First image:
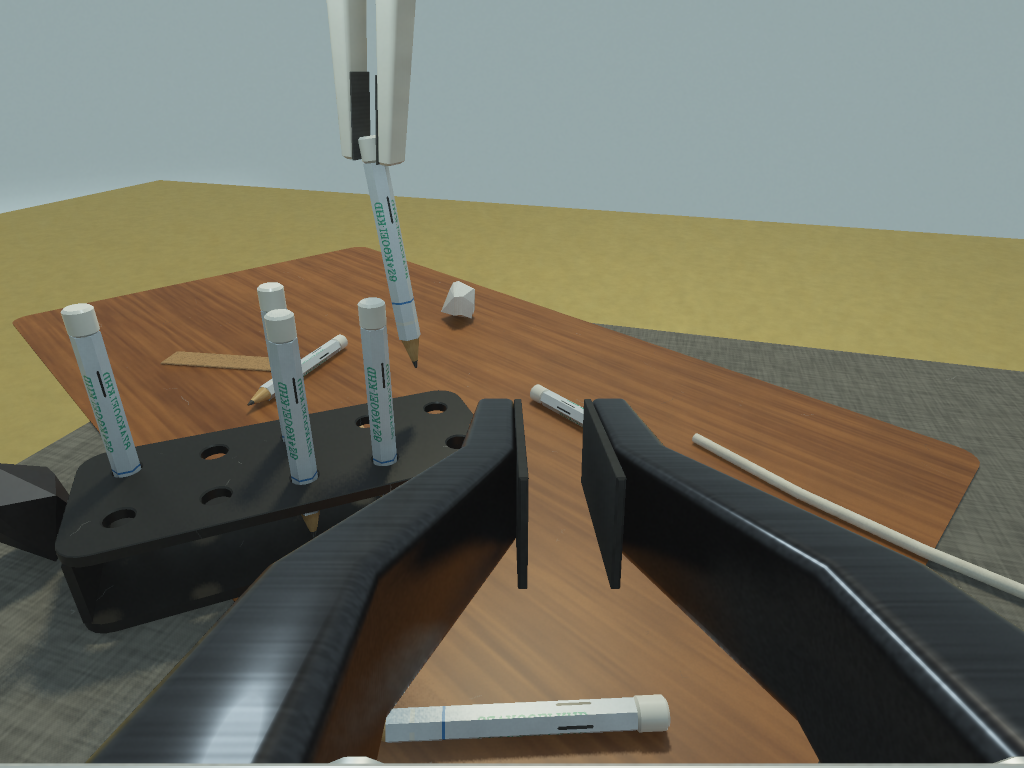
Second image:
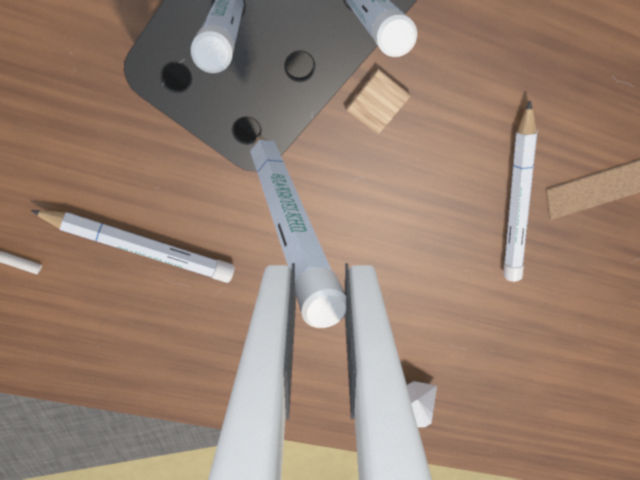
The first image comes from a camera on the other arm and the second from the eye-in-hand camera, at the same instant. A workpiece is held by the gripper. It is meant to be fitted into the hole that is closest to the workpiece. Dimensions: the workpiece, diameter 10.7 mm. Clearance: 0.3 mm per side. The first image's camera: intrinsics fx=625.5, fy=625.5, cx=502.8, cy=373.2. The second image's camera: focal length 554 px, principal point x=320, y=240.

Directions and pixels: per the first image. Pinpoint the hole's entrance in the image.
x=435, y=407
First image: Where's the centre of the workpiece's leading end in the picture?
x=416, y=367
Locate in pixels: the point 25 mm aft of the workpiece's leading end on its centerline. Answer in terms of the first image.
x=406, y=319
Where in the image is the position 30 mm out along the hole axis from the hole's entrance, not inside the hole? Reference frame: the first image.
x=433, y=354
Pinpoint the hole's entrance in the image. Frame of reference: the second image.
x=246, y=130
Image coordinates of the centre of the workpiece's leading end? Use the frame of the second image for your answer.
x=258, y=136
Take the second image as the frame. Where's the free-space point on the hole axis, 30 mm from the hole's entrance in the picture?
x=244, y=159
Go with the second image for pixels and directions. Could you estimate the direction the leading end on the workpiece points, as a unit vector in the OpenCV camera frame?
[-0.23, -0.51, 0.83]
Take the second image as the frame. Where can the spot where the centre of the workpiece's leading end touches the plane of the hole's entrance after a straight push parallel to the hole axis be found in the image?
x=259, y=115
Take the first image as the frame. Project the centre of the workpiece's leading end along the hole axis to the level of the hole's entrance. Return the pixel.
x=418, y=410
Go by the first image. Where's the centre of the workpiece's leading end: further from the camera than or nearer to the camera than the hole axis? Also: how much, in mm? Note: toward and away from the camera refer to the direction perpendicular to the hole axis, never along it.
2.4 mm nearer
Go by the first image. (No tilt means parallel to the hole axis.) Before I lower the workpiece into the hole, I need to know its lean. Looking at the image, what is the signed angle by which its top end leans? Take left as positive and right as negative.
7°
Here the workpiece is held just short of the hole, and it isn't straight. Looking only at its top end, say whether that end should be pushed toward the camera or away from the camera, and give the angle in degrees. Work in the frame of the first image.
Toward the camera, 5°
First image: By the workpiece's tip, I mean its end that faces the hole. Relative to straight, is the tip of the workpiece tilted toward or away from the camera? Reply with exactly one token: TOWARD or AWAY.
TOWARD
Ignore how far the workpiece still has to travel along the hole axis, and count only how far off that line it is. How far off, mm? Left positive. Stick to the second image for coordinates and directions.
-5.0 mm
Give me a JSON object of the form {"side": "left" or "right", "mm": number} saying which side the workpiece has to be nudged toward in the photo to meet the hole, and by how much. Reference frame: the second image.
{"side": "left", "mm": 5.0}
